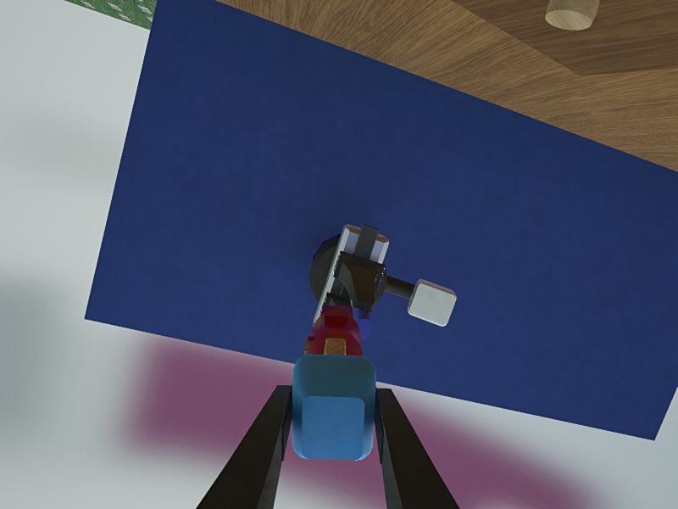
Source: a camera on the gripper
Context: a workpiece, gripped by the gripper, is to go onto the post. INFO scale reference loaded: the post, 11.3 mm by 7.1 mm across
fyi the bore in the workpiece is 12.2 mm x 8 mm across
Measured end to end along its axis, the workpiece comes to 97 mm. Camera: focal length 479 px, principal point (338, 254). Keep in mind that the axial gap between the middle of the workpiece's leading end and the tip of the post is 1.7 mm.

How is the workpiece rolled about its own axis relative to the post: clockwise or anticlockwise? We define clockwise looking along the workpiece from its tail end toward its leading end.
Anticlockwise
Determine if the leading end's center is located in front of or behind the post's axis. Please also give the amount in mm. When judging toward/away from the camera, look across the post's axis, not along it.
4.4 mm in front
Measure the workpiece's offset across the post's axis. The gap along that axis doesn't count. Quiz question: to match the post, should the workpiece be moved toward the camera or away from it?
Away from it
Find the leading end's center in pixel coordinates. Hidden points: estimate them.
(336, 323)
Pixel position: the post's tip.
(363, 329)
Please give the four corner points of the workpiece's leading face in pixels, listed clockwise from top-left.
(322, 305), (351, 306), (349, 342), (321, 341)
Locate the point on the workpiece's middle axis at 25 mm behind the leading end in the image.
(335, 341)
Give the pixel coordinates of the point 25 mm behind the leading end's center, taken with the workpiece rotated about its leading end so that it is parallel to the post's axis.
(335, 341)
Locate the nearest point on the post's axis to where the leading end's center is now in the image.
(363, 330)
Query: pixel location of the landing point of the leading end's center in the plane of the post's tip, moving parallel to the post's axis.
(336, 322)
